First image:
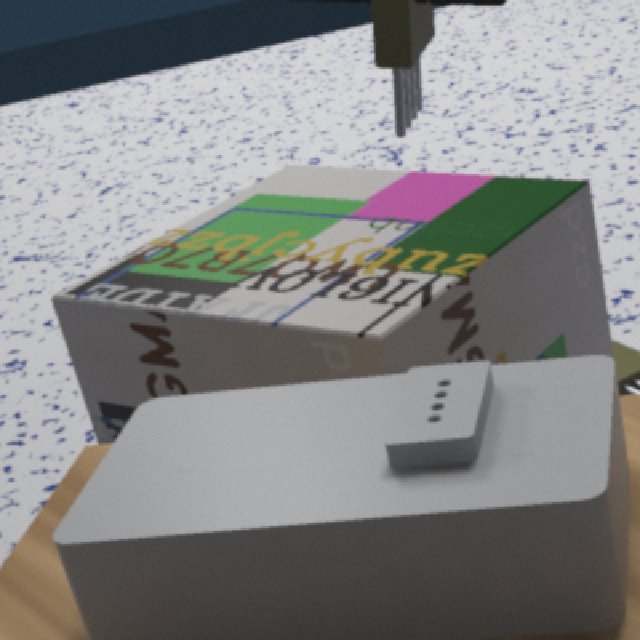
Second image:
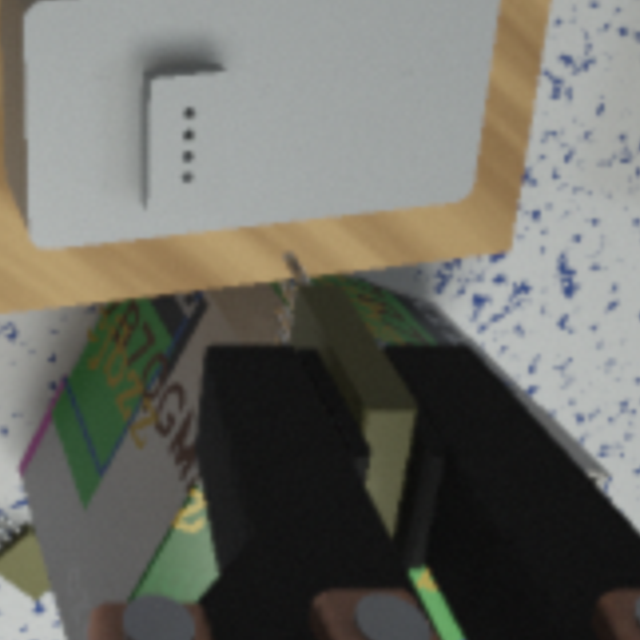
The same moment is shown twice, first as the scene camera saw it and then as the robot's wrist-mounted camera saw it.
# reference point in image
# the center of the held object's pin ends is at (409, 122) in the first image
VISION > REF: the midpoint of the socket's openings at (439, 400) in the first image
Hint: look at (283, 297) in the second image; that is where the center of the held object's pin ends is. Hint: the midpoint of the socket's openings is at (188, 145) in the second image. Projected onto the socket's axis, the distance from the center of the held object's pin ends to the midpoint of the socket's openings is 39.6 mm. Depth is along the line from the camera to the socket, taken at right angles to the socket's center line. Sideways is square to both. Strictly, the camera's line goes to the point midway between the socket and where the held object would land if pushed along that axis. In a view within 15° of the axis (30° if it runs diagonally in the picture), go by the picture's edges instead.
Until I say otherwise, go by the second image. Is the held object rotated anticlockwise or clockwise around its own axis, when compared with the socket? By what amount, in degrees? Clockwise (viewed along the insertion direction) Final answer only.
clockwise, 3°
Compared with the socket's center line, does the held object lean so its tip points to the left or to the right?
right
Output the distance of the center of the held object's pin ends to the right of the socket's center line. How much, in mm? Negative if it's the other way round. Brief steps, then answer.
Tip at (283, 297), socket at (188, 145)
Gap along the axis ≈ 39.6 mm
Pushed straight in, it lands at (168, 151)
Its miss has a component of 19.3 px to the left
Scale that way ≈ 6.76 px/mm
Offset = 19.3 / 6.76 = 2.9 mm
Answer: -2.9
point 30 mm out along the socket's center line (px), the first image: (399, 198)
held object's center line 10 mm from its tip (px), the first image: (405, 44)
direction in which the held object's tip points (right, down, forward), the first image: [0.00, 0.88, 0.47]
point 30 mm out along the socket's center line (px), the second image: (274, 247)
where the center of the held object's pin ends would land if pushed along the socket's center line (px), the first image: (462, 396)
